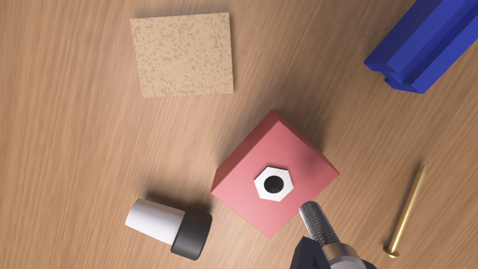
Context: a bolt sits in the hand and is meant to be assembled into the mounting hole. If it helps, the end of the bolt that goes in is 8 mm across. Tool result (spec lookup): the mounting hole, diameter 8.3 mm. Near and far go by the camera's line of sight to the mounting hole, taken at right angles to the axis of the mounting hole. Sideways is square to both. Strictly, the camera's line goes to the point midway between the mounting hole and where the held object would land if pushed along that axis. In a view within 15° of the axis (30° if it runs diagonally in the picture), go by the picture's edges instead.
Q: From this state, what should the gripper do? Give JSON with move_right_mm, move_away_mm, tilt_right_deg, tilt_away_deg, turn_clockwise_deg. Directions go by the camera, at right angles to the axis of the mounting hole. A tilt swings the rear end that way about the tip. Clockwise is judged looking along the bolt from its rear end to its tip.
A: {"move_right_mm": -10.0, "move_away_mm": -7.2, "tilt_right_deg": -2, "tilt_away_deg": -2, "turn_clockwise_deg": 0}
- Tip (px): (309, 209)
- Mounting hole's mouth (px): (273, 184)
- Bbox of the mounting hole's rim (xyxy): [263, 175, 284, 193]
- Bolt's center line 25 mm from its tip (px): (336, 264)
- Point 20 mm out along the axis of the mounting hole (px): (280, 213)
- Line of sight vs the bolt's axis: 38°
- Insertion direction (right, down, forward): [0.03, -0.29, 0.96]

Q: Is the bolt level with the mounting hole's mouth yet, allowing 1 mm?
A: No
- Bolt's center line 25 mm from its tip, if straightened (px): (333, 263)
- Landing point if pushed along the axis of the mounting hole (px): (302, 192)
